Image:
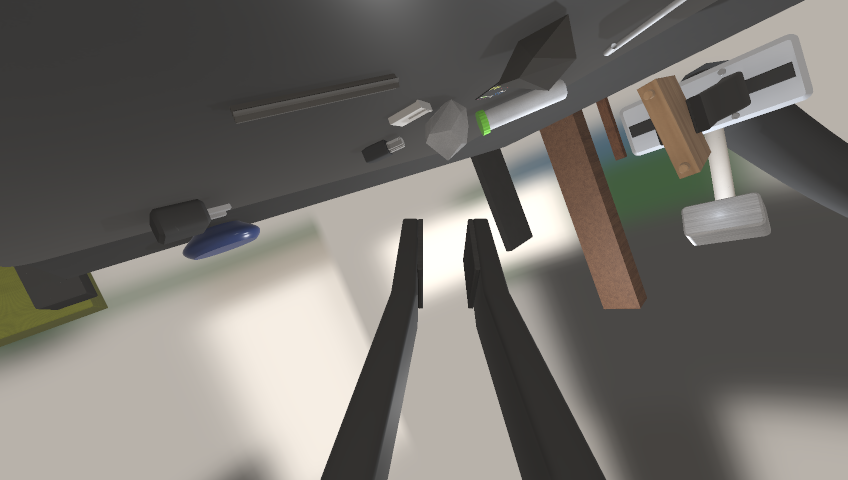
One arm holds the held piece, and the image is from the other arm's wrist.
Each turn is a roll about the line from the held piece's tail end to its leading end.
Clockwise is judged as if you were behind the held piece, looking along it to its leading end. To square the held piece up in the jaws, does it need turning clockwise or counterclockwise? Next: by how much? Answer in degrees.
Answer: Counterclockwise, 5.8°

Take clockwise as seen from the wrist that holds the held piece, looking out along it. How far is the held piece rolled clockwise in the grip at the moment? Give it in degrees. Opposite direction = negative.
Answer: 5.8

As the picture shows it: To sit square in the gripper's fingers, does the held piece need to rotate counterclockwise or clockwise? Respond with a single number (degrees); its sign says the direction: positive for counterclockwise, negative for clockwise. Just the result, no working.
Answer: -5.8
